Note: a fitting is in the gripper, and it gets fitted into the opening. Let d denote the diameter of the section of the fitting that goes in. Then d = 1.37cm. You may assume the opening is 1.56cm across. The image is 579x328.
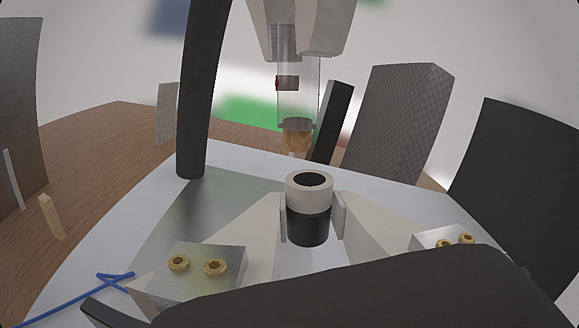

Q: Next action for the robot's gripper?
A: Tilt the fitting's rear end 2° left and 3° away from the camera, pivoting on its tip. Move the fitting 6.1 mm right and 7.3 mm toward the camera. Then slide it straight in.
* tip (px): (296,148)
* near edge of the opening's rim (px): (309,186)
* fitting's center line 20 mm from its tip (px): (297,107)
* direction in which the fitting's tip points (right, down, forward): [-0.01, 0.91, 0.41]
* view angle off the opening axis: 64°
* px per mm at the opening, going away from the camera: 0.9
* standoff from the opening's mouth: 12.8 mm
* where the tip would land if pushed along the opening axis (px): (297,172)
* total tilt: 4°
